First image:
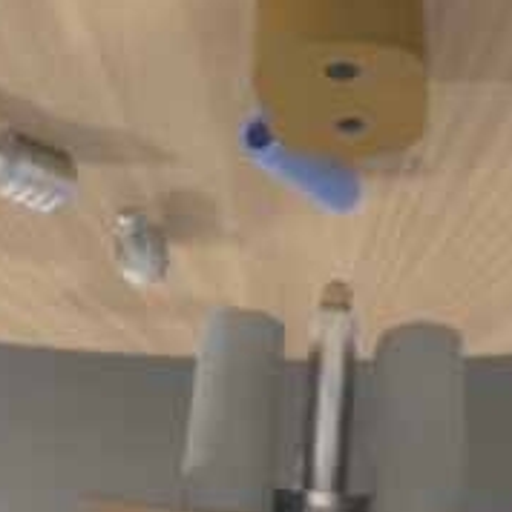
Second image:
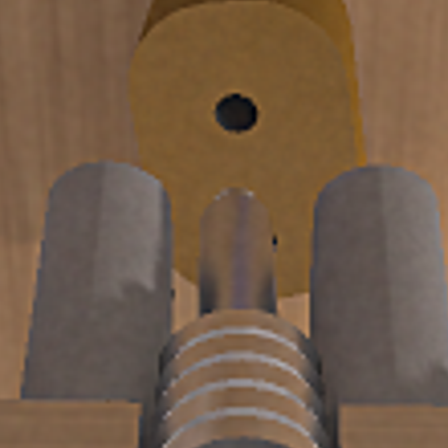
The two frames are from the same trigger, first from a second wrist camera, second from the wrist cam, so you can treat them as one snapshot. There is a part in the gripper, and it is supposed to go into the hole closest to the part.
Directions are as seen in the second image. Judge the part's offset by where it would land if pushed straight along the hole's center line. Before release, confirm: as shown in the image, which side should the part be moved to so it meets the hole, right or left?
Left

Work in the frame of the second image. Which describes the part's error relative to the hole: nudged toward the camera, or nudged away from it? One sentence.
It's nudged toward the camera.

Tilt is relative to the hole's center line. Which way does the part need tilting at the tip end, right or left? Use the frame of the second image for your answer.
Right

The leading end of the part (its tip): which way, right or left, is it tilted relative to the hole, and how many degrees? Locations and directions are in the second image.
Left, 5°

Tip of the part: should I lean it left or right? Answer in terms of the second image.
Right.

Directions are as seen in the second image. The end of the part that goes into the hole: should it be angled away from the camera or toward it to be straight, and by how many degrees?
Toward the camera, 2°

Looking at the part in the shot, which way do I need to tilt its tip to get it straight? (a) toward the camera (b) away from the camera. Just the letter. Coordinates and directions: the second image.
a
